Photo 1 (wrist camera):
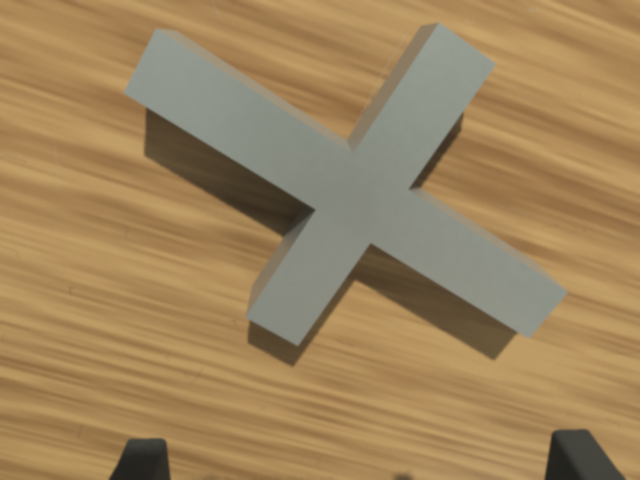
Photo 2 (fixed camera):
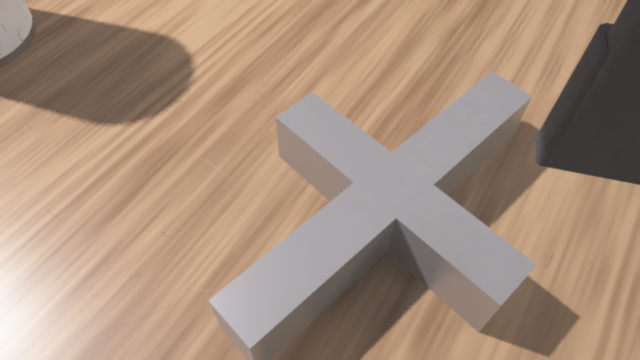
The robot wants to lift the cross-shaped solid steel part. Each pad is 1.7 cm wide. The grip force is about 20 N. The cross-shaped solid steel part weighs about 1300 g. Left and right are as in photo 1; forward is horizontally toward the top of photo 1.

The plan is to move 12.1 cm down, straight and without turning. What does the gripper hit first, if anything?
The cross-shaped solid steel part

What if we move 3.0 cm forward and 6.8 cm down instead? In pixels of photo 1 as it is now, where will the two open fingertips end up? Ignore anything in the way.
(214, 228) and (465, 225)

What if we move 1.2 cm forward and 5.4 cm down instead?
(210, 303) and (473, 299)
